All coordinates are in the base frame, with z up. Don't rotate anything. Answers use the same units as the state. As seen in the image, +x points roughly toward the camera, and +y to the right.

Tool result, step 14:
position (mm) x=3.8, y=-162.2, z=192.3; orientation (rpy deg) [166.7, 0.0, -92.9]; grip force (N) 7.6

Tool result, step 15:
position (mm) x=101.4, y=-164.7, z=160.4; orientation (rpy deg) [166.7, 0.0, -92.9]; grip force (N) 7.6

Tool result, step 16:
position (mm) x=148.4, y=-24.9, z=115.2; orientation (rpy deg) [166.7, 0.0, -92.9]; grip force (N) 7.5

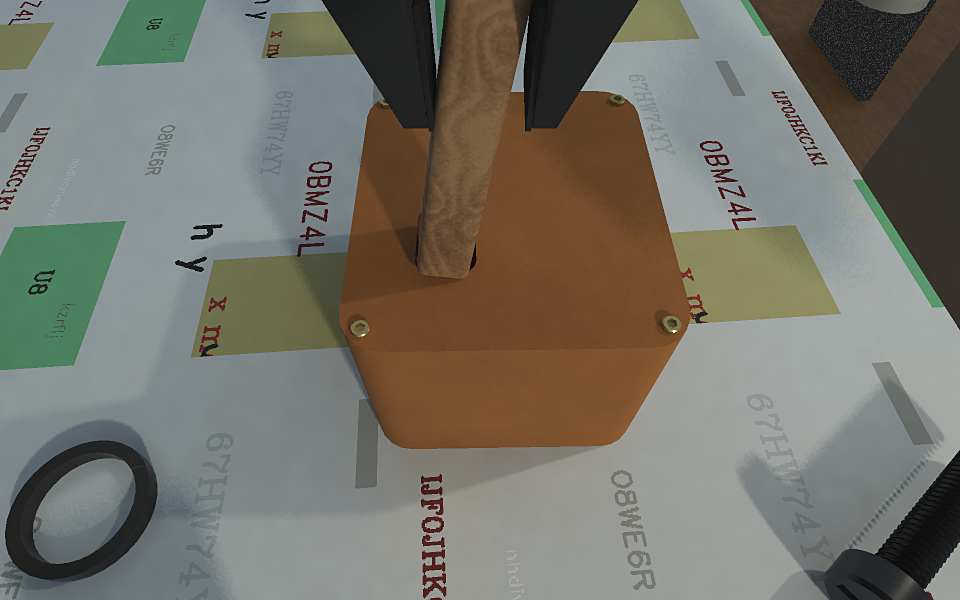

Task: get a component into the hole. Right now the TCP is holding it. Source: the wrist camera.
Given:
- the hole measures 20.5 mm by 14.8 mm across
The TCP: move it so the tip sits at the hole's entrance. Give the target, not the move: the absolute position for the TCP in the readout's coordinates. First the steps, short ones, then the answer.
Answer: Now at x=148.4, y=-24.9, z=115.2
Move by x=-3.8, y=0.5, z=-1.4
x: 148.4 - 3.8 = 144.6
y: -24.9 + 0.5 = -24.4
z: 115.2 - 1.4 = 113.8
So: x=144.6, y=-24.4, z=113.8
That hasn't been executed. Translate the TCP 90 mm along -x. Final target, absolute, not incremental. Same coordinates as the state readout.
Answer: x=58.4, y=-24.9, z=115.2
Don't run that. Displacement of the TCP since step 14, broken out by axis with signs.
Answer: x=144.6, y=137.3, z=-77.1
